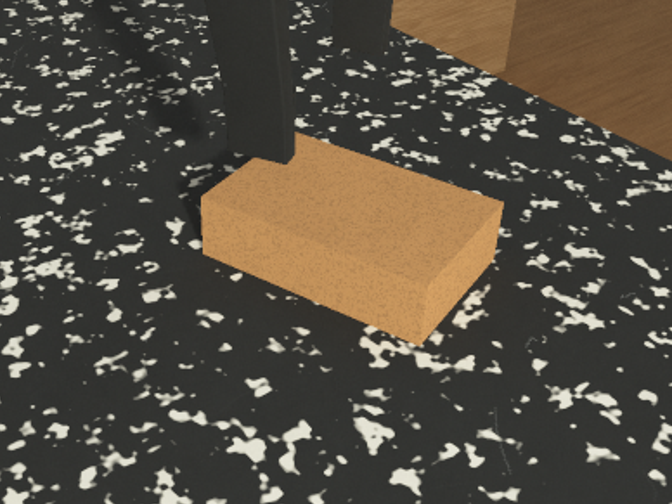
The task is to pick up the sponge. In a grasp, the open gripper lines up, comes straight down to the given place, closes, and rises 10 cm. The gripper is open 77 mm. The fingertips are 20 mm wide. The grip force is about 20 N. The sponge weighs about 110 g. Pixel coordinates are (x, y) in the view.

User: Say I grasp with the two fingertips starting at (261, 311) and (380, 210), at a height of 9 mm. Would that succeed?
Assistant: No.
